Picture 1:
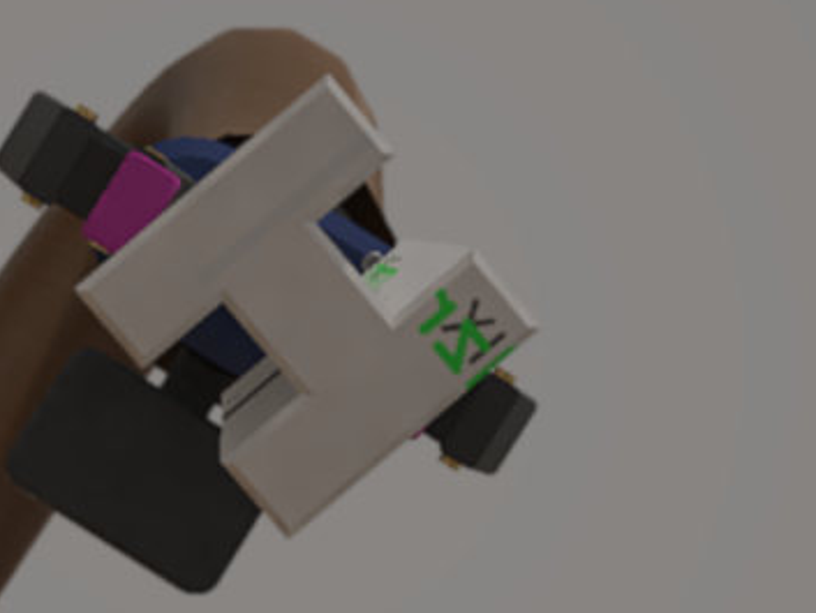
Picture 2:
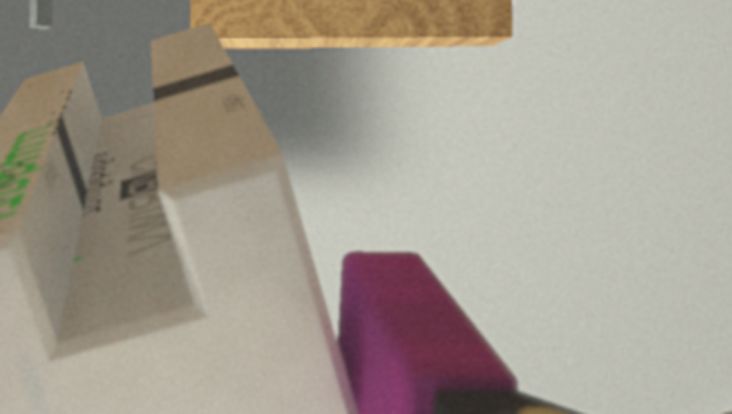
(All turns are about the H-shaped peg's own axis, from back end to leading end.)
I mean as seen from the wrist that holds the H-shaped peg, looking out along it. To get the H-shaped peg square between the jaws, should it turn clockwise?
Yes
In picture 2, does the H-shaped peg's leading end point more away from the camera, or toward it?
Away
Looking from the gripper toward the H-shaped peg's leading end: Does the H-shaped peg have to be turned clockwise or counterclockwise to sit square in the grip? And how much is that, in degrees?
18° clockwise
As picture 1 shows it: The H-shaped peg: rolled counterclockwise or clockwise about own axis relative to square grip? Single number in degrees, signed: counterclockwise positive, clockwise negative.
-18
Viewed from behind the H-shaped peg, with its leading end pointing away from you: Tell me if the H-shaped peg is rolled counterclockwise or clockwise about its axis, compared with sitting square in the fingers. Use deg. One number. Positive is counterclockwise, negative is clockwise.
18
